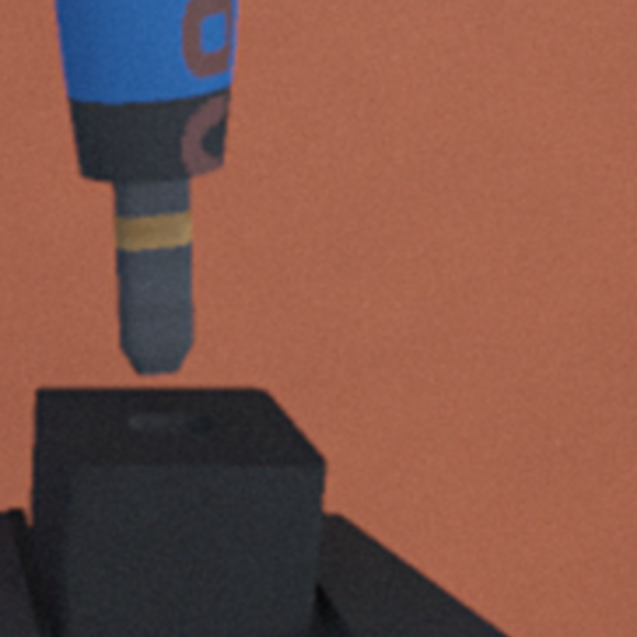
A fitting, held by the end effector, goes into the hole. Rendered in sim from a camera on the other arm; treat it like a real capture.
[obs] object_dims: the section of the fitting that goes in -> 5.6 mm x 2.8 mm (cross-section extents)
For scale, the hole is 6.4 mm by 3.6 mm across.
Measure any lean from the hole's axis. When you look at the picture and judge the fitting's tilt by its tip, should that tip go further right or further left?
The tip should go further left.

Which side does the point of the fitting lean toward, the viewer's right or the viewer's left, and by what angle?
The viewer's right, 4.8°

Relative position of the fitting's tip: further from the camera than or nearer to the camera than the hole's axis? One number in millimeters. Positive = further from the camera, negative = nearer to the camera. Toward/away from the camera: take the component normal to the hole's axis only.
5.3

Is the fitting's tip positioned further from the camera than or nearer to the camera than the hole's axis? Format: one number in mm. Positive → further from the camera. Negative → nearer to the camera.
5.3

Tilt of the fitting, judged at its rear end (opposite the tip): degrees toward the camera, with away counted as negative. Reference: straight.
6.6°

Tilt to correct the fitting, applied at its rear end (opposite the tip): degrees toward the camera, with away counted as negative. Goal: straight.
-6.6°
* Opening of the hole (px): (171, 423)
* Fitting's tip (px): (157, 370)
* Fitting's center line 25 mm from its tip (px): (147, 47)
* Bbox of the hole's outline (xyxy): [127, 414, 216, 432]
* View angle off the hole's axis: 68.7°
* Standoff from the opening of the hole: 2.1 mm
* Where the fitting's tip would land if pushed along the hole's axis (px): (155, 396)
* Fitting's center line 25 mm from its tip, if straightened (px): (178, 40)
